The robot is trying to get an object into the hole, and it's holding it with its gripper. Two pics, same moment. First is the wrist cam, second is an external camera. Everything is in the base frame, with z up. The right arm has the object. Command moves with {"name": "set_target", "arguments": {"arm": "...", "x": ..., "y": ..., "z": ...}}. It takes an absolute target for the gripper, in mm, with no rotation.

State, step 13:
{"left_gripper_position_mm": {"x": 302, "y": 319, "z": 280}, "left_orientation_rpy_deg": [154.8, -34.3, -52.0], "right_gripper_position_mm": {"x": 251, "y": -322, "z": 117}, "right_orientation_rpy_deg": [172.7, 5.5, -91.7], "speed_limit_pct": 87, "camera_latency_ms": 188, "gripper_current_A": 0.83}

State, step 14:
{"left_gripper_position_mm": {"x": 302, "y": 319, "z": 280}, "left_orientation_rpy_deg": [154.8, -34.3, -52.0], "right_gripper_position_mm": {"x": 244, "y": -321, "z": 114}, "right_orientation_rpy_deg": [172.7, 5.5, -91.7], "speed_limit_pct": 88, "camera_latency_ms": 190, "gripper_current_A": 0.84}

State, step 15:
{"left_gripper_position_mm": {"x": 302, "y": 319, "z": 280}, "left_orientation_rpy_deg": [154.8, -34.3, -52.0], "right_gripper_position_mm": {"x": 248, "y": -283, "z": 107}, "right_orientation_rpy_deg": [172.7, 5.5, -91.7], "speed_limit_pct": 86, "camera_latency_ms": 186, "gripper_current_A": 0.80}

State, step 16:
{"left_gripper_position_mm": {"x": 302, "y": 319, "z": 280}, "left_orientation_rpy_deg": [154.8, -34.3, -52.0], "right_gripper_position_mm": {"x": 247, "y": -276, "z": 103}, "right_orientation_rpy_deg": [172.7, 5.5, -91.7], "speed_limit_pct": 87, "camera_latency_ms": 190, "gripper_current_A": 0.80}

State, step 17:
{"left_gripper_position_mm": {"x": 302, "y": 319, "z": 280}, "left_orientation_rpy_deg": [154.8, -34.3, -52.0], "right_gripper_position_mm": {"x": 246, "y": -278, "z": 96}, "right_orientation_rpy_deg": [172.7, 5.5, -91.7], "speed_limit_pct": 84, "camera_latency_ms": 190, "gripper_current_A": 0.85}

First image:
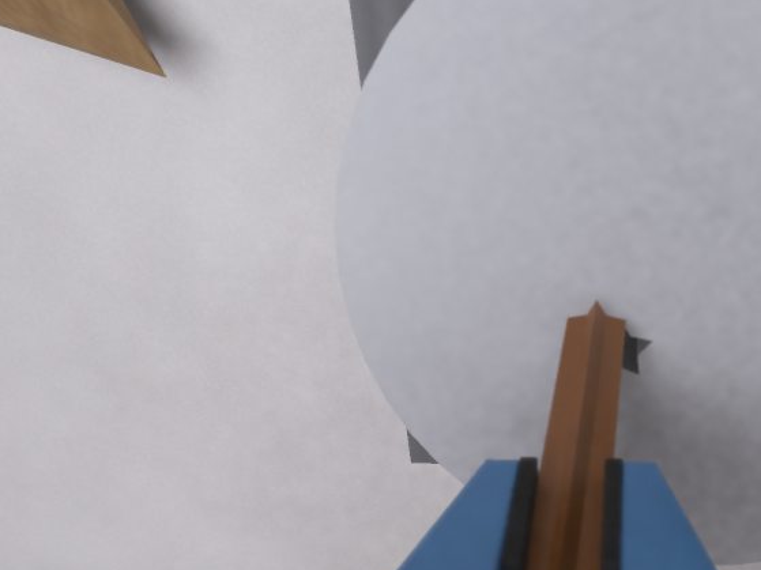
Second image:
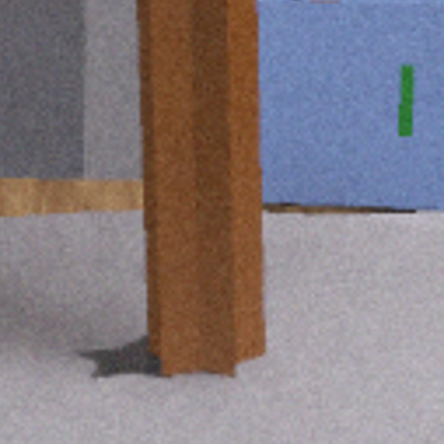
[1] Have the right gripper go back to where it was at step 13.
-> {"name": "set_target", "arguments": {"arm": "right", "x": 251, "y": -322, "z": 117}}
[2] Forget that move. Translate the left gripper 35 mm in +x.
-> {"name": "set_target", "arguments": {"arm": "left", "x": 337, "y": 319, "z": 280}}
